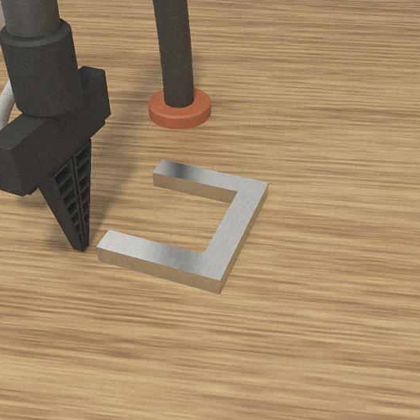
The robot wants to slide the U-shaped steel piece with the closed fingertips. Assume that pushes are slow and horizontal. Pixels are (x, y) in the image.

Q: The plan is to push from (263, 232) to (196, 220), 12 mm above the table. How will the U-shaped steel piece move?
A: It slides along with almost no turn.

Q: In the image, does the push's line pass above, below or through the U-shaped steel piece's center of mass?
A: Through it

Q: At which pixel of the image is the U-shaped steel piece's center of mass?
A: (200, 222)

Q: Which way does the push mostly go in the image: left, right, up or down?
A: left
